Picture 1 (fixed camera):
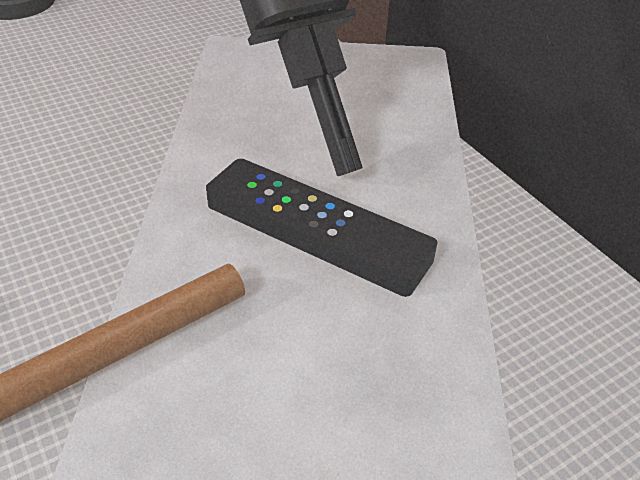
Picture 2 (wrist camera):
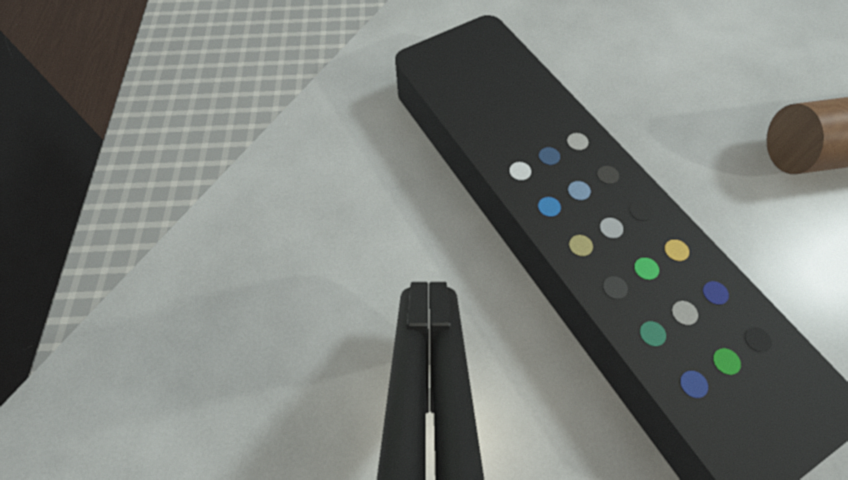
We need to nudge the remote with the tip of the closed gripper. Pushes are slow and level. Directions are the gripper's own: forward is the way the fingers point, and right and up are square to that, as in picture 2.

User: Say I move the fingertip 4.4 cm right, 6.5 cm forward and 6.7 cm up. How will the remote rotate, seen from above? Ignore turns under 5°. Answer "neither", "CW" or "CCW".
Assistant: CW
